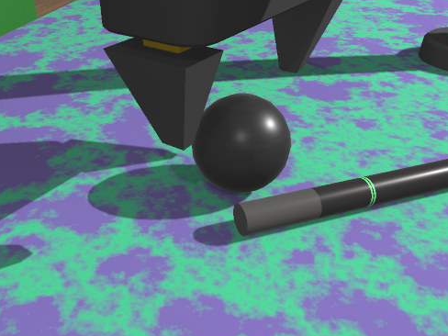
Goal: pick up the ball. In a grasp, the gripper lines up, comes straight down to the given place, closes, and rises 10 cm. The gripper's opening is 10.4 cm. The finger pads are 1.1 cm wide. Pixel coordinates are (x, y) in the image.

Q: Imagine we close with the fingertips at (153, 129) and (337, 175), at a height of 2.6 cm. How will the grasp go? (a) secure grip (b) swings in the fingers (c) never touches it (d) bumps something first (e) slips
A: a
